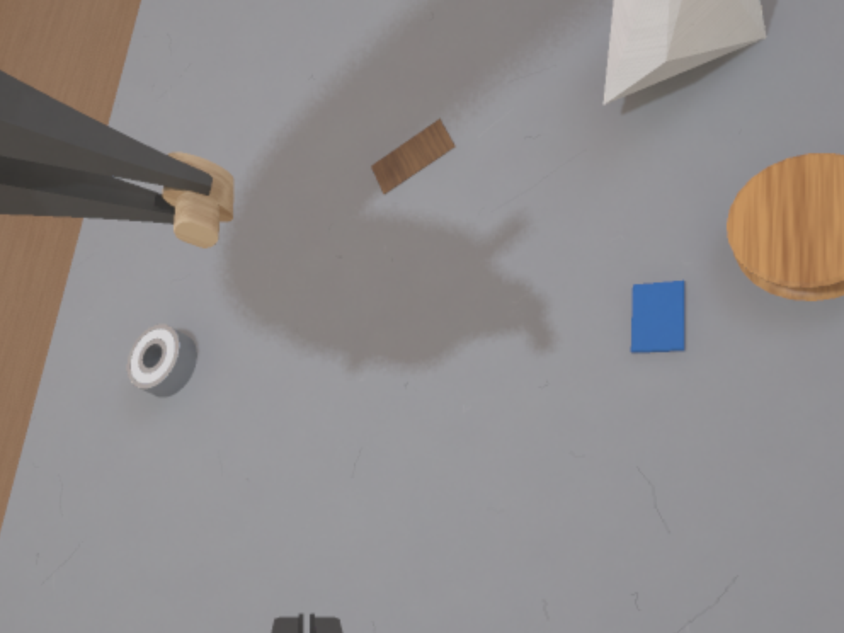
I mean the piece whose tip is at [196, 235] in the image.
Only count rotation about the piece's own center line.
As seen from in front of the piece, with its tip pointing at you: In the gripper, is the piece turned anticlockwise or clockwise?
Clockwise
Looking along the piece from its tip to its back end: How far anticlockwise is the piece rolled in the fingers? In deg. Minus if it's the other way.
-8.8
